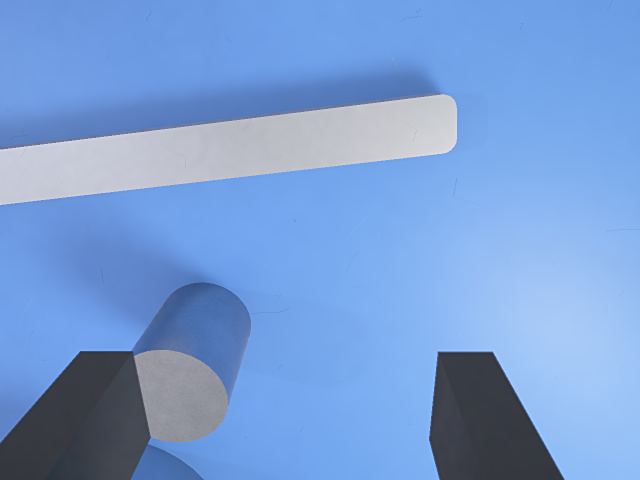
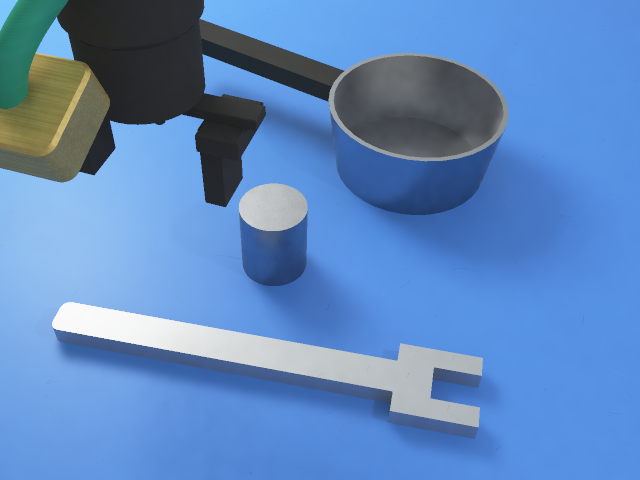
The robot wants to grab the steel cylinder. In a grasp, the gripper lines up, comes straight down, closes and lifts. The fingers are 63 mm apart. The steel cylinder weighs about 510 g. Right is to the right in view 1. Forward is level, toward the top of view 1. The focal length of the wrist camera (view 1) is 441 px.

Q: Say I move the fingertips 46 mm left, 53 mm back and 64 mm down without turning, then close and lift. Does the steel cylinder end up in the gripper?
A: Yes

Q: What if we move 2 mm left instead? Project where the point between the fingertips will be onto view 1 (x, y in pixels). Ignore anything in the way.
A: (279, 391)
